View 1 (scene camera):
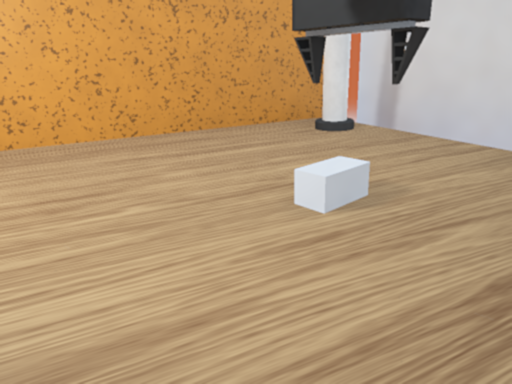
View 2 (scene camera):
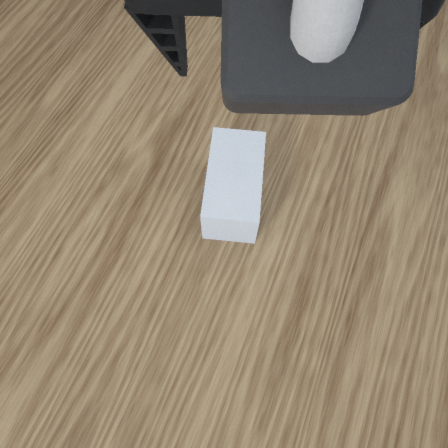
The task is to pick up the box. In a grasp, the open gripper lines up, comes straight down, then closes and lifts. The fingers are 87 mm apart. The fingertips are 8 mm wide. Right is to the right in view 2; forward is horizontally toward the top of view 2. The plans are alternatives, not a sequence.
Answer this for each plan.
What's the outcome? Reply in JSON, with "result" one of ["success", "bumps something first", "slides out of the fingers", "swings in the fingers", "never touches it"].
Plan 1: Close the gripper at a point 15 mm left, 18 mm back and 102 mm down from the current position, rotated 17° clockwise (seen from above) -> {"result": "success"}
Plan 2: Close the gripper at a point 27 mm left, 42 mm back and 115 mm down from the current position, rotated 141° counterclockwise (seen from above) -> {"result": "slides out of the fingers"}
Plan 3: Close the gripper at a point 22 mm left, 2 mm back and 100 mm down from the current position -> {"result": "success"}
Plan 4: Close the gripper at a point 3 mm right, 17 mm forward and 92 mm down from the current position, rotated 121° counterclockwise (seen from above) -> {"result": "slides out of the fingers"}
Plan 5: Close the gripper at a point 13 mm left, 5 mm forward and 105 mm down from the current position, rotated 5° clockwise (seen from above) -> {"result": "success"}
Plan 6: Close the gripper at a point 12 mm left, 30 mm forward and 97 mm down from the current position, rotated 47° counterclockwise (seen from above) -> {"result": "slides out of the fingers"}
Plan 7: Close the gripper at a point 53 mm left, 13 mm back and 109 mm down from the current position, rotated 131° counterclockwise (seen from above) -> {"result": "bumps something first"}
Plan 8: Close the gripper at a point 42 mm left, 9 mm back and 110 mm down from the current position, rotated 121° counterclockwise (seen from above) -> {"result": "bumps something first"}
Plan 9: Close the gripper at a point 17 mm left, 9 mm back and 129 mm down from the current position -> {"result": "bumps something first"}
